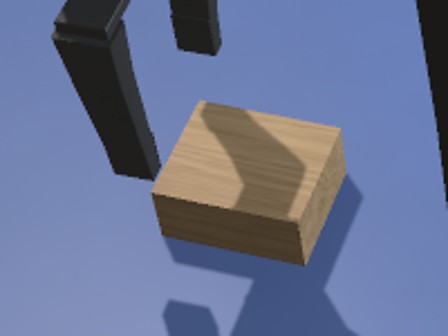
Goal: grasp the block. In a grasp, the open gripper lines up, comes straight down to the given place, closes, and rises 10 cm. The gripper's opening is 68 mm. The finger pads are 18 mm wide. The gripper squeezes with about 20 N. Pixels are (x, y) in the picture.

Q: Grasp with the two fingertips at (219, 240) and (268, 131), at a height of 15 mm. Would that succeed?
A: Yes
